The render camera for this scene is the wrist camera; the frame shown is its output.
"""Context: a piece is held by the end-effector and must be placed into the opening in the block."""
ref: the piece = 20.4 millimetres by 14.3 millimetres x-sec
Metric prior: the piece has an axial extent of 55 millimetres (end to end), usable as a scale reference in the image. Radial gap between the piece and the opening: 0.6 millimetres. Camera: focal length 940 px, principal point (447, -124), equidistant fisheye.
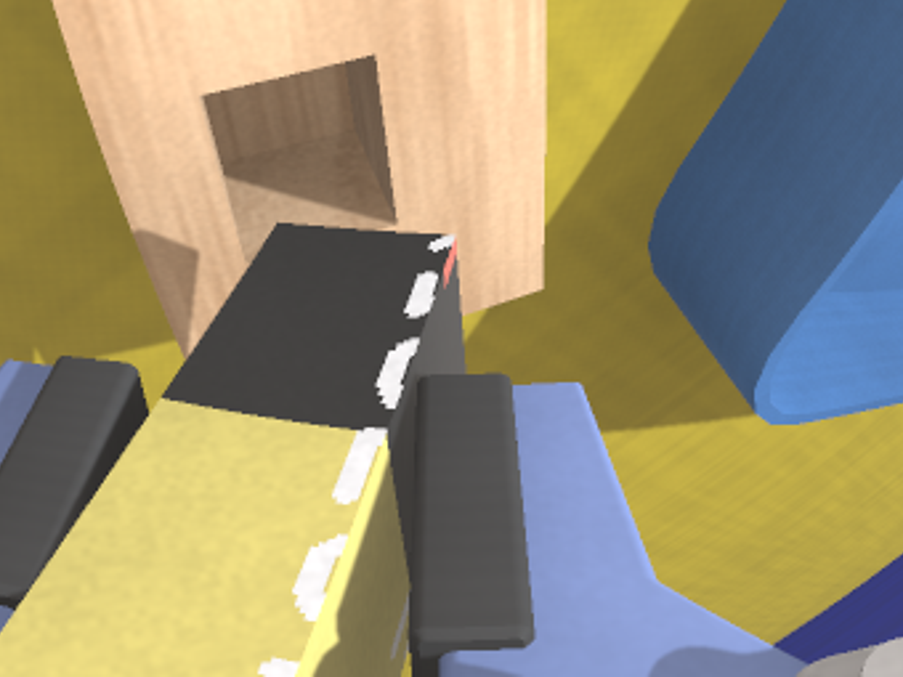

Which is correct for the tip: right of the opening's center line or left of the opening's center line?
Right
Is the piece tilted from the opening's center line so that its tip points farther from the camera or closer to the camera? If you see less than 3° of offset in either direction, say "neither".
Farther
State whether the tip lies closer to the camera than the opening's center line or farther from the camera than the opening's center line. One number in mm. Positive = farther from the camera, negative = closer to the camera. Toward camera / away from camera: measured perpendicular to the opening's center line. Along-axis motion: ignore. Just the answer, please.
+5.3
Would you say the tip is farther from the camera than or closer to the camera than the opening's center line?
Farther
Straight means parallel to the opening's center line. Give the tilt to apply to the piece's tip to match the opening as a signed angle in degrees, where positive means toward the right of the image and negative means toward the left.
-27°
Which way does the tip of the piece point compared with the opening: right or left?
Right
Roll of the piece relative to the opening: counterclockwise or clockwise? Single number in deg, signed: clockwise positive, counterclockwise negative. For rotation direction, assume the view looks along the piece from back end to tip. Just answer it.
+1
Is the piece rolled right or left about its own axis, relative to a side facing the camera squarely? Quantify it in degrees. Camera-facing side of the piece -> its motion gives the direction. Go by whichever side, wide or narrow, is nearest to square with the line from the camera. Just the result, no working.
22° left
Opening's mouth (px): (305, 167)
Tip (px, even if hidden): (379, 325)
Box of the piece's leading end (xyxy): [289, 225, 463, 412]
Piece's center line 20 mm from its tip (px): (305, 499)
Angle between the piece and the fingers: 11°
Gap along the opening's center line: 15.7 mm
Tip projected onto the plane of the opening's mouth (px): (331, 201)
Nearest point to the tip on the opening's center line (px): (351, 293)
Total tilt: 33°
